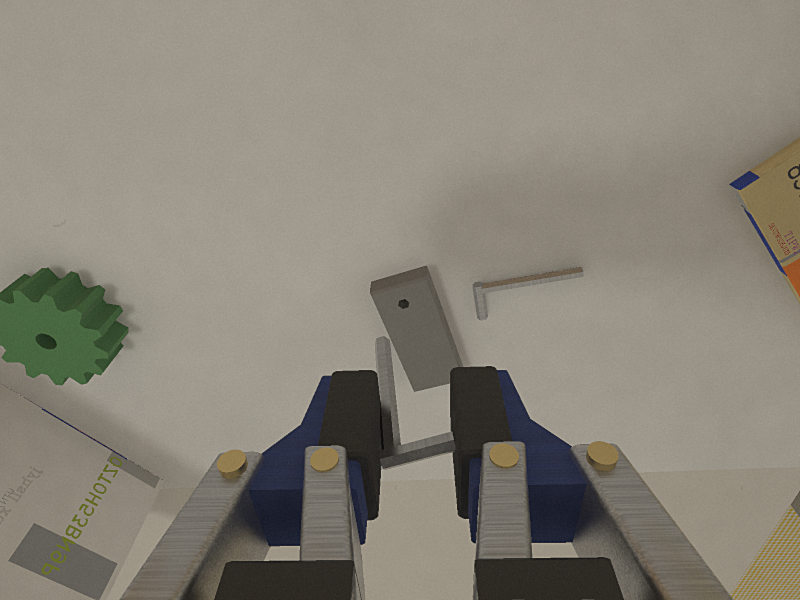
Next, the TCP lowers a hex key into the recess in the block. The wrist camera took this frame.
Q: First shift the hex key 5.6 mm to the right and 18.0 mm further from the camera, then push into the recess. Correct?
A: Not yet. Swing the hex key's back end 6° to the left, pivoting on its leading end. Turn it 2° anticlockwise, as seen from its back end. Then make that move, and push it straight in.
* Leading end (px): (382, 341)
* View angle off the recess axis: 33°
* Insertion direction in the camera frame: [0.02, -0.56, 0.83]
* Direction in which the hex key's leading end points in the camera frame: [-0.08, -0.57, 0.82]
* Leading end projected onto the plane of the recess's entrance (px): (388, 255)
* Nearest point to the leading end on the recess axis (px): (401, 396)
